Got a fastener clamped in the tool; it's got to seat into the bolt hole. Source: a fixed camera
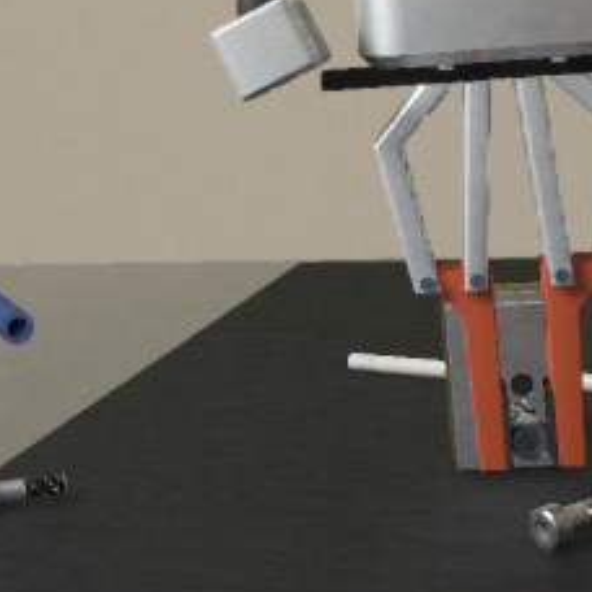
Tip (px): (522, 412)
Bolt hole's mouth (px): (522, 385)
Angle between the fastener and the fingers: 90.0 degrees
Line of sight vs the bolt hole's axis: 15.6 degrees
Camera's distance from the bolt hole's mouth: 57.4 cm
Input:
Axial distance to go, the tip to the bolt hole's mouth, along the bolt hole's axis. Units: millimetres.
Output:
Hard to tell at this size: about 16 to 74 mm. A closer look would settle it.
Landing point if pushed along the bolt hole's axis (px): (517, 385)
